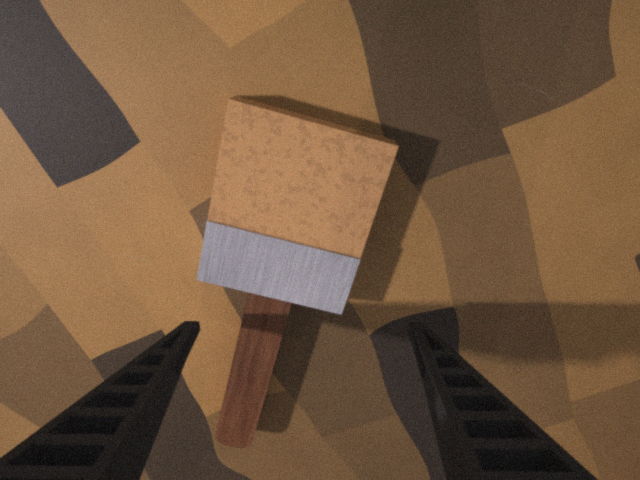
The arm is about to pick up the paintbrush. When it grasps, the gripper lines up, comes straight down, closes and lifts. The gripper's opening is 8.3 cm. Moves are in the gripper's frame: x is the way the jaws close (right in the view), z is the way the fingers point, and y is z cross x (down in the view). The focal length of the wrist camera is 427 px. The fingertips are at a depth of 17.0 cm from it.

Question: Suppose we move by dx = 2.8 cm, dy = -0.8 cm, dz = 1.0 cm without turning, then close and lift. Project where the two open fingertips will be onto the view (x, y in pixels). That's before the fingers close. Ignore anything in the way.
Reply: [270, 295] and [472, 295]

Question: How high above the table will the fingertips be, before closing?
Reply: 0.9 cm

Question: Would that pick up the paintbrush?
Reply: No.

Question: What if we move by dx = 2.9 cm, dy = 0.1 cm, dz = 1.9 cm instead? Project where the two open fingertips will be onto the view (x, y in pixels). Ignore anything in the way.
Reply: [277, 302] and [467, 303]

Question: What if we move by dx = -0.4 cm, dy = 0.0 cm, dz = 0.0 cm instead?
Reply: [189, 325] and [397, 326]
